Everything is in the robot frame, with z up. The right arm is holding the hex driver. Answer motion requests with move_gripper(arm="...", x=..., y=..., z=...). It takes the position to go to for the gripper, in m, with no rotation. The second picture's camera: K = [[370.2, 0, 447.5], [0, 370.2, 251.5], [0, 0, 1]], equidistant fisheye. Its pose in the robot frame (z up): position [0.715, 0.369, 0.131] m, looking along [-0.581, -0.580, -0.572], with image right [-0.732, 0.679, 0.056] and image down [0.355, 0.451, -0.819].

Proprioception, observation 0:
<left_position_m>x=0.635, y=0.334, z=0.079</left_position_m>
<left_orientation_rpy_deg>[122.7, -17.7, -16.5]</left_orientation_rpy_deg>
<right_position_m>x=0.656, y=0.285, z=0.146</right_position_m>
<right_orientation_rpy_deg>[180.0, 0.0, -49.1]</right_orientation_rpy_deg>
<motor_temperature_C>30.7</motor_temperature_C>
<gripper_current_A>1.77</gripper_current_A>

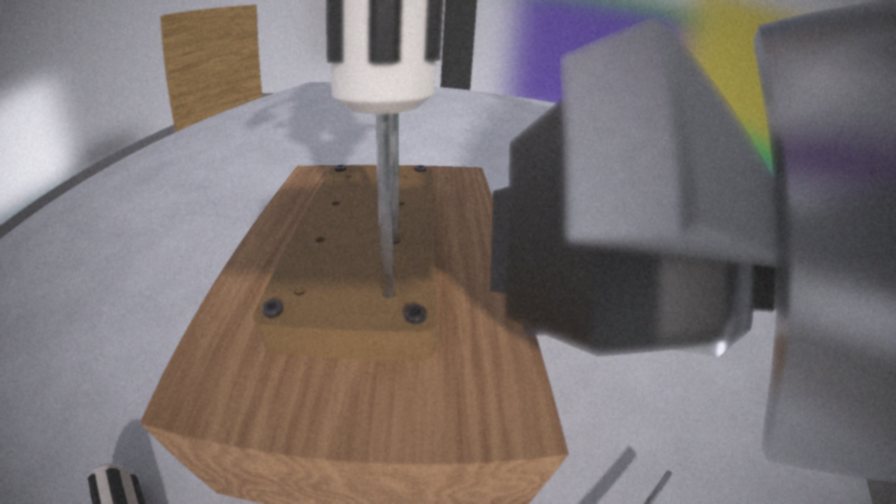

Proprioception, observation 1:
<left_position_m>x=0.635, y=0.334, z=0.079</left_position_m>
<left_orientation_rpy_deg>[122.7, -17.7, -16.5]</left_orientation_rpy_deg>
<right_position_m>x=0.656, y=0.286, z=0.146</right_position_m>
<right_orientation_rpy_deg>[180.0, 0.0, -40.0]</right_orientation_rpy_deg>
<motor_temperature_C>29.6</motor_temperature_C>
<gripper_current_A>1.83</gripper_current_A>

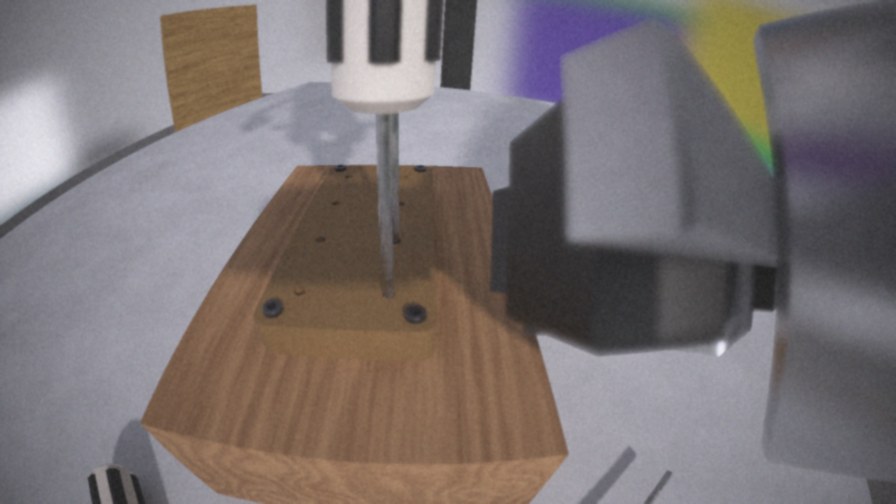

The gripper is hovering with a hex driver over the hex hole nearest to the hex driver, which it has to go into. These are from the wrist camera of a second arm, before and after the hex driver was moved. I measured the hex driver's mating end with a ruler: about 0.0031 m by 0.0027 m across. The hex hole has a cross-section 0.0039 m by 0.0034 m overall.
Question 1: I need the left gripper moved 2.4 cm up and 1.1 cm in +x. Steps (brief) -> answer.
Now at x=0.635, y=0.334, z=0.079
Move by x=0.011, y=0.000, z=0.024
x: 0.635 + 0.011 = 0.646
y: 0.334 + 0.000 = 0.334
z: 0.079 + 0.024 = 0.103
So: move_gripper(arm="left", x=0.646, y=0.334, z=0.103)

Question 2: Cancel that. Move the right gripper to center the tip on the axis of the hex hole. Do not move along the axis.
move_gripper(arm="right", x=0.656, y=0.286, z=0.146)
